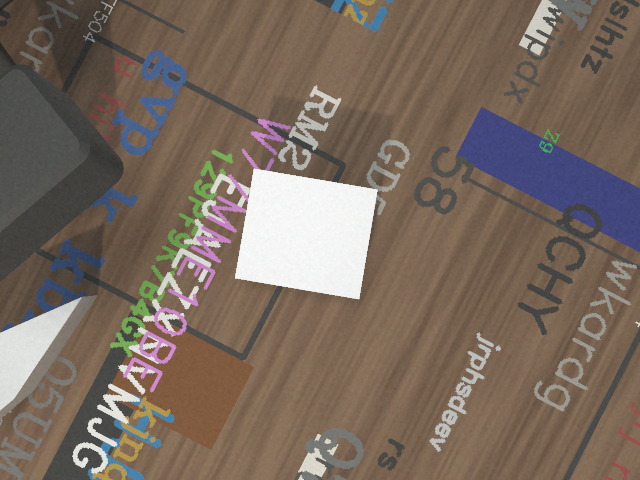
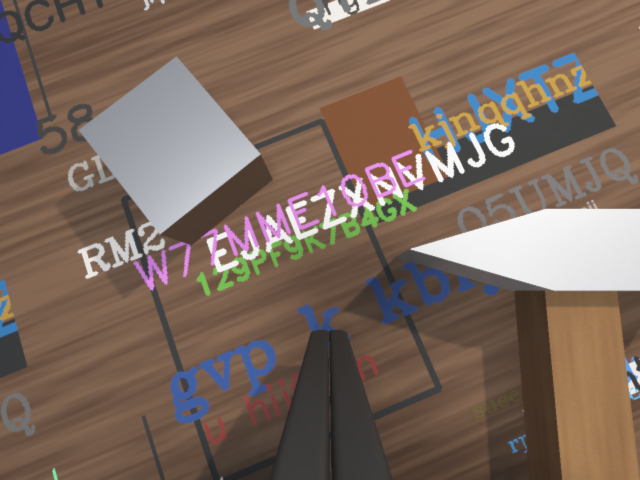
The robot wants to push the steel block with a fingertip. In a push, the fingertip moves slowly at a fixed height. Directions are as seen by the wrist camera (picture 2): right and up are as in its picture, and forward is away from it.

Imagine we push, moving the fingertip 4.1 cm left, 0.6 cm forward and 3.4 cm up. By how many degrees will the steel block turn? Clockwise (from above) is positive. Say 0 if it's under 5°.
12

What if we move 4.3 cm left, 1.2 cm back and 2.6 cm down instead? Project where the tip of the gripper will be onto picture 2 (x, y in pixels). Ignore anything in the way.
(147, 462)

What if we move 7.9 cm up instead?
(328, 43)

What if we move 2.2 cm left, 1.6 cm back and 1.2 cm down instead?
(234, 408)

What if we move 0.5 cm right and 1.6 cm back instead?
(351, 356)
